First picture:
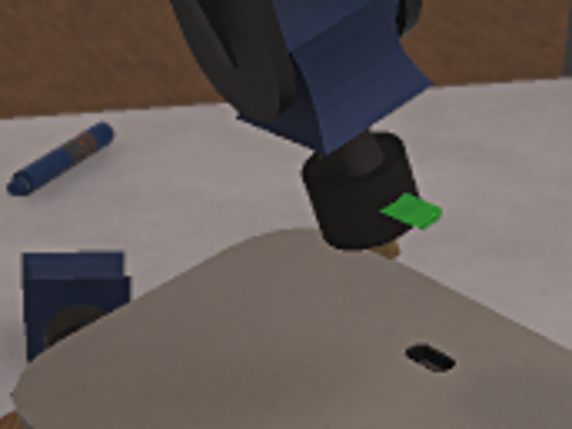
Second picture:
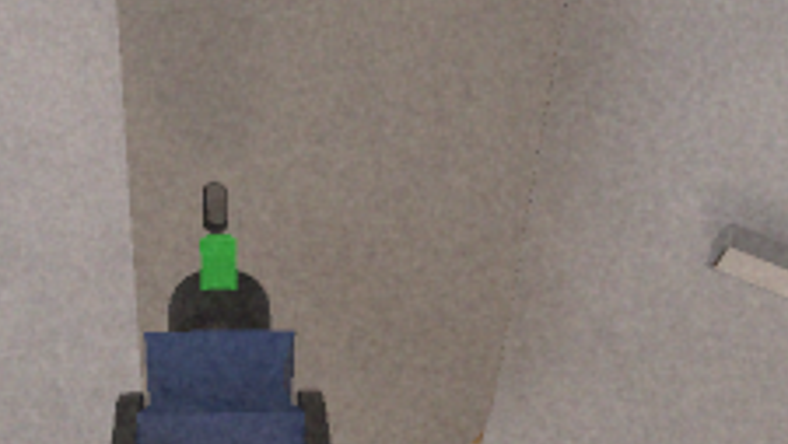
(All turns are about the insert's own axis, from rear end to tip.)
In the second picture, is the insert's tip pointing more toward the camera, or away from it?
Away

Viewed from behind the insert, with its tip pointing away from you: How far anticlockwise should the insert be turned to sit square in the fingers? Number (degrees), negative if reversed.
0

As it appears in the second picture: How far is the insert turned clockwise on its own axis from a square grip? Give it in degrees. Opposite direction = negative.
0
